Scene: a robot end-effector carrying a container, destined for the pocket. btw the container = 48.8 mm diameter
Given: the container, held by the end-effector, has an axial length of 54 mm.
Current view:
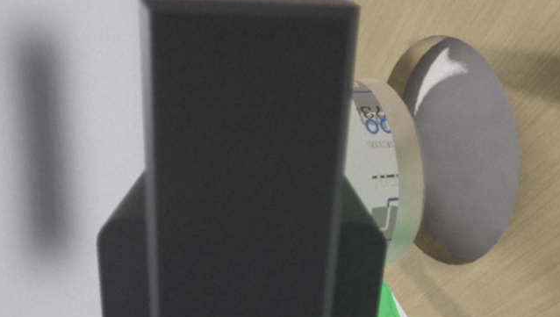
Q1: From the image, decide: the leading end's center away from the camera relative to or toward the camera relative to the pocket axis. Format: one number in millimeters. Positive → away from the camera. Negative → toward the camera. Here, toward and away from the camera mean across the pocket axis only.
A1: 9
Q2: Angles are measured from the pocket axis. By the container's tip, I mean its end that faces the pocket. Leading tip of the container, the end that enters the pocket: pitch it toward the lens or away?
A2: Away
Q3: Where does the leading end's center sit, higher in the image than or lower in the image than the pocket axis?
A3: Lower
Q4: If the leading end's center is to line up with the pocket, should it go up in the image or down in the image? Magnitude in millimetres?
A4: Up, 4 mm
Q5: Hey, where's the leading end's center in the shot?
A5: [379, 170]
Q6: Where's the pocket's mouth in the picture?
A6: [434, 150]
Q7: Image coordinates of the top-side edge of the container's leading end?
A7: [372, 87]
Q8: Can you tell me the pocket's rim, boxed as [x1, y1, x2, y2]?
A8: [377, 35, 518, 265]
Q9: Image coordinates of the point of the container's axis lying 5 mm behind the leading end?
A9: [362, 171]
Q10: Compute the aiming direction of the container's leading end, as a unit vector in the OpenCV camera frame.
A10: [0.96, -0.05, 0.27]
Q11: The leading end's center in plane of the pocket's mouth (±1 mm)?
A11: No
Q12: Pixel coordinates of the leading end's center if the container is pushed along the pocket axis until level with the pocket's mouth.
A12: [415, 166]
